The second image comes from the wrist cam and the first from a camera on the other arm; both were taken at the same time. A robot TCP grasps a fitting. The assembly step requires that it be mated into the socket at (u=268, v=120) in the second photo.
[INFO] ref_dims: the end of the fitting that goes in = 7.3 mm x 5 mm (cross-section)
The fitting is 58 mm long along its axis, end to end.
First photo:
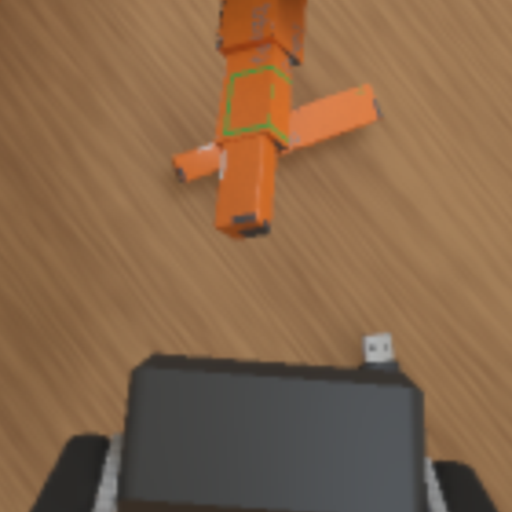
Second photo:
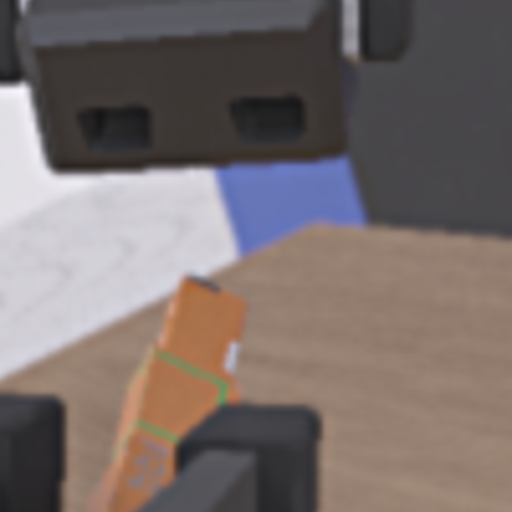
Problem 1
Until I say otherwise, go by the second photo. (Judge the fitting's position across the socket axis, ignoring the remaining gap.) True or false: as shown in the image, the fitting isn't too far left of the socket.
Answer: False
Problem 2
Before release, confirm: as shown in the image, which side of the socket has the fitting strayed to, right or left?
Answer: Left
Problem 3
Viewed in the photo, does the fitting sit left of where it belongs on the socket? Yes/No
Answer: Yes
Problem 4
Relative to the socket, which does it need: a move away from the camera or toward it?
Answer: toward
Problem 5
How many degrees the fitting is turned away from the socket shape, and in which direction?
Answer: 34° clockwise
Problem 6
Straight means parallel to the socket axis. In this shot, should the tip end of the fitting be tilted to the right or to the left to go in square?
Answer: It should be tilted to the left.
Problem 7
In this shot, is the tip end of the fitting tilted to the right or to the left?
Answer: It's tilted to the right.
